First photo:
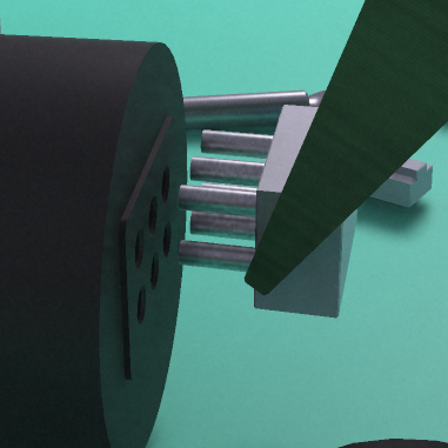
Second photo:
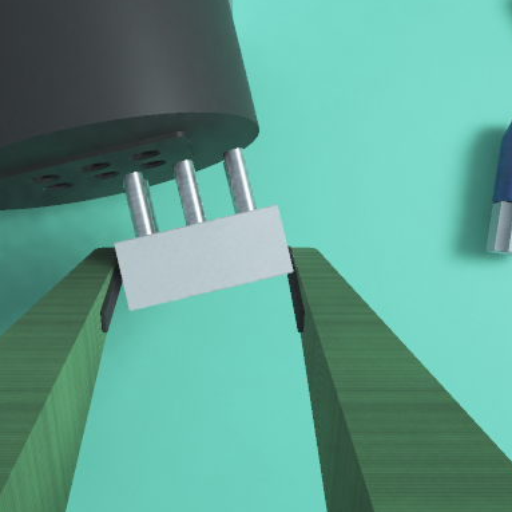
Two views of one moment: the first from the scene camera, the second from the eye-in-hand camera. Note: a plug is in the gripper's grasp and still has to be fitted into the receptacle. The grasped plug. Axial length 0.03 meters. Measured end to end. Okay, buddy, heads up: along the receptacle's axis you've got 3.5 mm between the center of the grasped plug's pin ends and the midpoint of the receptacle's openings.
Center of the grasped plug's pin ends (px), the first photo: (191, 195)
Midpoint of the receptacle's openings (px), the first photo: (154, 243)
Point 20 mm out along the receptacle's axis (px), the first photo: (262, 253)
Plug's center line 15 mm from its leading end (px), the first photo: (269, 202)
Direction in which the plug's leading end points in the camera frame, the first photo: [-0.94, -0.08, 0.33]
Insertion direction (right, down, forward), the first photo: [-0.94, -0.06, 0.33]
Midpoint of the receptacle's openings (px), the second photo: (100, 171)
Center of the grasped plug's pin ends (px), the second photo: (183, 167)
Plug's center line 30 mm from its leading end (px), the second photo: (212, 289)
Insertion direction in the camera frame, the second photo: [-0.23, -0.97, 0.06]
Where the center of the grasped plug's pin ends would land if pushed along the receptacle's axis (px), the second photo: (180, 153)
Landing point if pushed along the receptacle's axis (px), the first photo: (174, 193)

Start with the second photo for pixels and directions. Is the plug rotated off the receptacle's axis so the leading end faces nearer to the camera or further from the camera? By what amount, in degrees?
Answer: Nearer, 1.0°

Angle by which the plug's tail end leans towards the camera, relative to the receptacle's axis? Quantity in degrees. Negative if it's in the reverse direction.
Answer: -1.0

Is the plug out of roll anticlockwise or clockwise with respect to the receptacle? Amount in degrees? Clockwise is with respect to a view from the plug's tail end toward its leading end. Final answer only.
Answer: Clockwise, 0.8°

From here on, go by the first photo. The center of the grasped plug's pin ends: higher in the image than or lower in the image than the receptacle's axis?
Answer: Higher

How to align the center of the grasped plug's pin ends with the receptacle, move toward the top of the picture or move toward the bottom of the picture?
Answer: Down
